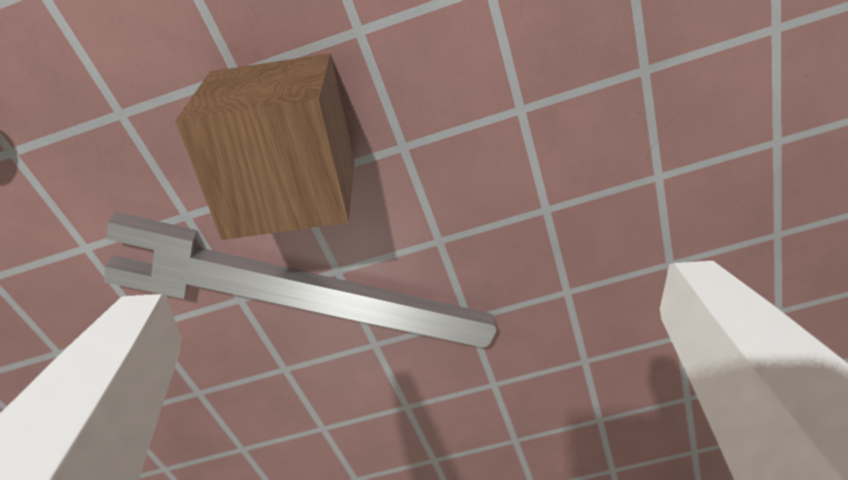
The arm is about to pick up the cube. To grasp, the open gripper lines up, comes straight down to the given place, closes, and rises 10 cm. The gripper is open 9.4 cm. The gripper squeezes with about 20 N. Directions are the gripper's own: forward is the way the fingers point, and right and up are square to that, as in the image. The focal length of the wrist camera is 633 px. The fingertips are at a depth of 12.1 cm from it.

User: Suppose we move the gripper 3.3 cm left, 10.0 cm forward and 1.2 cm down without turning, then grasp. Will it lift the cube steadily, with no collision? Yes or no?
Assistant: Yes

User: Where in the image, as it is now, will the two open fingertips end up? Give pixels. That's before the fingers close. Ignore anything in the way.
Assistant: (168, 151) and (451, 135)

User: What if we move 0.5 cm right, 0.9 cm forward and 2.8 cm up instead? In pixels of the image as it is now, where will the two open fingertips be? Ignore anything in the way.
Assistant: (172, 161) and (697, 130)

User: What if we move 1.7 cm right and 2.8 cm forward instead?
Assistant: (282, 231) and (693, 207)

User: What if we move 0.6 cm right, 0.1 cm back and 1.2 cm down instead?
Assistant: (219, 363) and (686, 335)
